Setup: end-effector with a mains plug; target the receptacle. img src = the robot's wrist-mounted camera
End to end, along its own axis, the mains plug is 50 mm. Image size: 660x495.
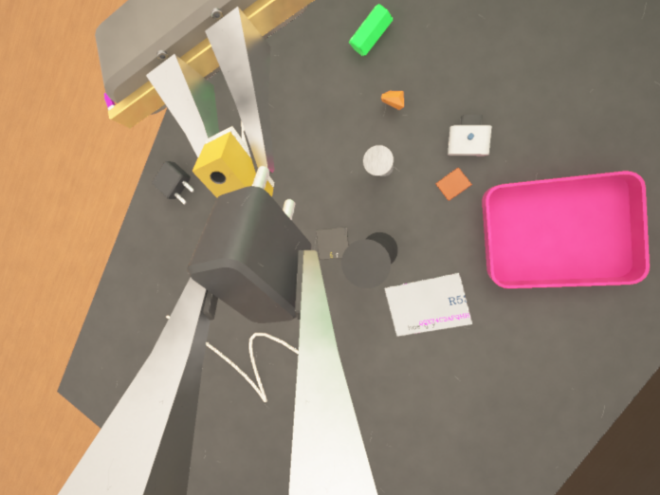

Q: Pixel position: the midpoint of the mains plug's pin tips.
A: (277, 186)

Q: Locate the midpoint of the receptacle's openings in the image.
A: (232, 194)

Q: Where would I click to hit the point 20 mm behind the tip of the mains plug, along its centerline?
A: (266, 225)

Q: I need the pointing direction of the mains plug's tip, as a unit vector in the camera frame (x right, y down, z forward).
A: [0.13, -0.79, 0.60]

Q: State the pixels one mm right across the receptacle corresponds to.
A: 2.5

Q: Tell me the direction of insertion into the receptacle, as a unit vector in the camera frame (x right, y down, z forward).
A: [0.01, -0.72, 0.70]

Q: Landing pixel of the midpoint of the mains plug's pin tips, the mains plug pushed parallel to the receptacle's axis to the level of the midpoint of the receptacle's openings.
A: (277, 185)

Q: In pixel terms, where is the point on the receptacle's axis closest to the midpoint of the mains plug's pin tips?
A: (232, 196)

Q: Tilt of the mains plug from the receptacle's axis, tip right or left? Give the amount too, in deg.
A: 5° right

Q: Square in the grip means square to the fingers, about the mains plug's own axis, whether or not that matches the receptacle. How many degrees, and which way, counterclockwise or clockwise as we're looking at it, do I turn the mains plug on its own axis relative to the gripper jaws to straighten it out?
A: 26 degrees clockwise

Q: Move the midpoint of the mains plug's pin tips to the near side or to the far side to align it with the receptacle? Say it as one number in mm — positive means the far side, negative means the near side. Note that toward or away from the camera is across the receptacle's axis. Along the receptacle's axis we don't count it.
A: 10

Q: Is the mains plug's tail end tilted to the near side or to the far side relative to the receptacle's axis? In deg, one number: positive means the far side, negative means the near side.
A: 9

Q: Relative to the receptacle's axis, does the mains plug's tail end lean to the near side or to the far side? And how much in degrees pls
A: 9° to the far side

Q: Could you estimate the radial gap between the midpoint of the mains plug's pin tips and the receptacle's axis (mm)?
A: 19
